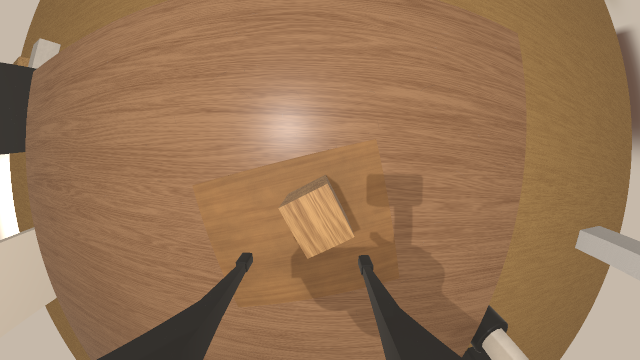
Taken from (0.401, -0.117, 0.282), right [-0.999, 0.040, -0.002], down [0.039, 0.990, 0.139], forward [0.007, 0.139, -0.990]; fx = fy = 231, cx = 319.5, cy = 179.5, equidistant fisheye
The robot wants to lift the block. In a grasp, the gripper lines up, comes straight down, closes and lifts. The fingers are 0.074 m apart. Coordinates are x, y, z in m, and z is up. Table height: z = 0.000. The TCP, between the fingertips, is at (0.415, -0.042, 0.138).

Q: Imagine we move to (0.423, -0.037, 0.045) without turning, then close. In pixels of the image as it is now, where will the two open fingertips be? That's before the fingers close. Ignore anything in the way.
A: (269, 222) and (337, 224)

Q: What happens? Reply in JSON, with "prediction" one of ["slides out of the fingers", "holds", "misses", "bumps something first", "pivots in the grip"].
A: {"prediction": "bumps something first"}
